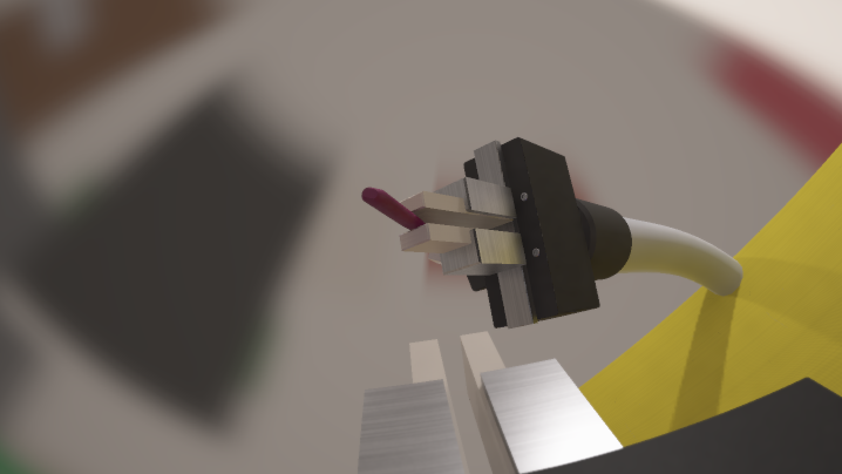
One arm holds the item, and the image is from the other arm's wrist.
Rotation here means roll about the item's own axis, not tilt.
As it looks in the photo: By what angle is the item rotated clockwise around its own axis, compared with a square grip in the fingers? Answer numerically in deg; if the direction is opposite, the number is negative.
+25.0
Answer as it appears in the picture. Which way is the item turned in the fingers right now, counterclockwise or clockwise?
clockwise
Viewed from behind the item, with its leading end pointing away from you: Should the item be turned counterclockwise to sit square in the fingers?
no
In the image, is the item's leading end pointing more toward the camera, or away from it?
toward
